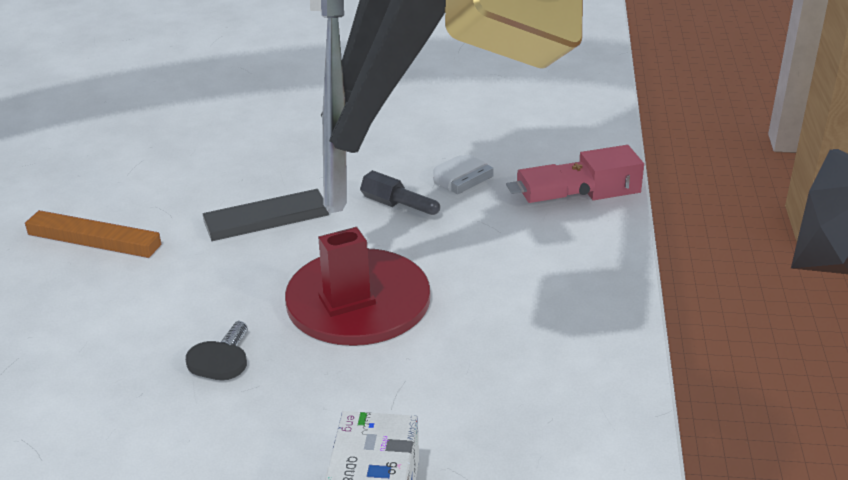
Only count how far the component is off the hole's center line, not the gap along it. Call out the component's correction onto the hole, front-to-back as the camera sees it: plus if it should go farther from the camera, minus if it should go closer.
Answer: -2.4 mm
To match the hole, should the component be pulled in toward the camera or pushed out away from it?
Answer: Pulled in
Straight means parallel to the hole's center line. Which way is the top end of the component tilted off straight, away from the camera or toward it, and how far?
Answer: Away from the camera, 21 degrees
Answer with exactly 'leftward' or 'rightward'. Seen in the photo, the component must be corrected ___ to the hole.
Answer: rightward
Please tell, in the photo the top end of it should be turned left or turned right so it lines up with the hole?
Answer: left
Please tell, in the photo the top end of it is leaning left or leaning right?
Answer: right
